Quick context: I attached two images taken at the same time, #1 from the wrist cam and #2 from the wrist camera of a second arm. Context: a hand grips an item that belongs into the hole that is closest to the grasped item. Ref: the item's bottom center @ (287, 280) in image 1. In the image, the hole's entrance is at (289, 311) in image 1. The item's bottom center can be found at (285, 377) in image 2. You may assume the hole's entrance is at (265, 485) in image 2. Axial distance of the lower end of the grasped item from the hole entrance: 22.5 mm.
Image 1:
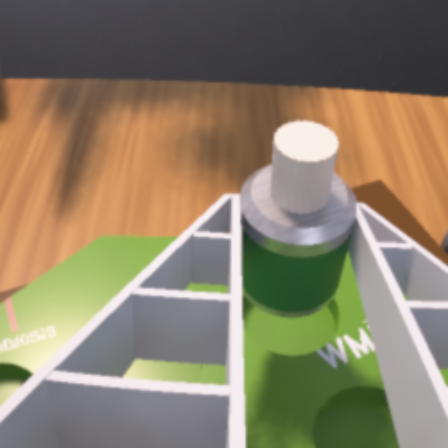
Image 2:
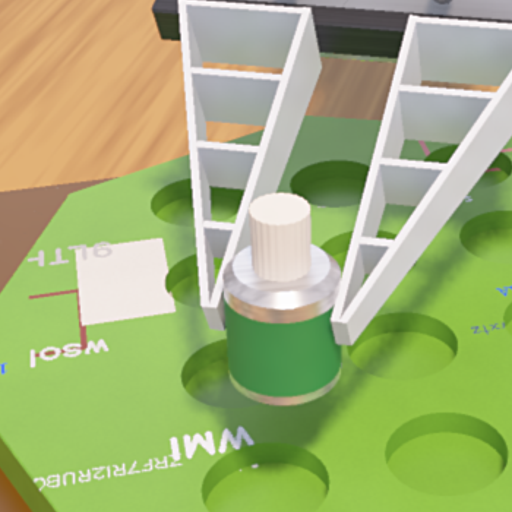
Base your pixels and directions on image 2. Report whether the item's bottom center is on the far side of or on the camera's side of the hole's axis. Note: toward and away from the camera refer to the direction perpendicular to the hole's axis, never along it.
far side

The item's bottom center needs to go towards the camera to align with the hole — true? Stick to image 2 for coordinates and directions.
yes

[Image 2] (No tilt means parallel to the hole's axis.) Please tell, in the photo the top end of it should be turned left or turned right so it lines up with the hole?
left

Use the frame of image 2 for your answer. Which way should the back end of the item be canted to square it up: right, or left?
It should be canted left.
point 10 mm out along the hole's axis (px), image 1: (294, 288)
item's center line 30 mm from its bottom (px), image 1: (301, 177)
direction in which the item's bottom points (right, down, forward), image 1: [-0.06, 0.71, 0.70]
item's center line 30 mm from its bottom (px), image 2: (281, 248)
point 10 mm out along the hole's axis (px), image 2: (261, 448)
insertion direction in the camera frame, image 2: [-0.01, 0.79, 0.61]
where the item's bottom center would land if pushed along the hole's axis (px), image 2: (292, 461)
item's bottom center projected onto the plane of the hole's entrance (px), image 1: (277, 336)
